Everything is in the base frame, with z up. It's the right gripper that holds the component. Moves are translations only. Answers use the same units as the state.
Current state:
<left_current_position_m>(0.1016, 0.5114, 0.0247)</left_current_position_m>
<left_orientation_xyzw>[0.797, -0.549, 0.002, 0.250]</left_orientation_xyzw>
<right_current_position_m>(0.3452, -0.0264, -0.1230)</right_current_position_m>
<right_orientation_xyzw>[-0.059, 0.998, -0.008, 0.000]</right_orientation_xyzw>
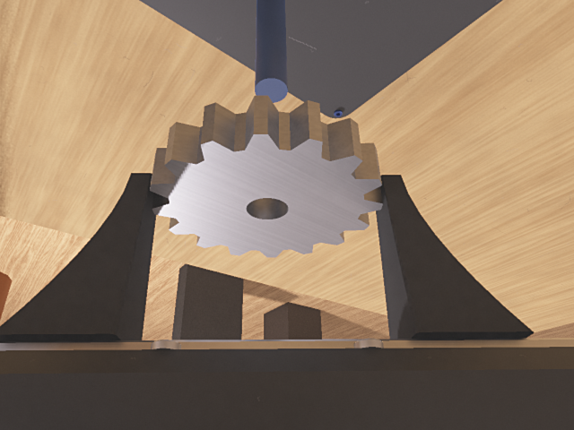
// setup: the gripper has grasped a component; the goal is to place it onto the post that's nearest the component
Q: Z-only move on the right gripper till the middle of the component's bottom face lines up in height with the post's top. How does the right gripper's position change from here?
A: (0.0000, 0.0000, -0.0364)
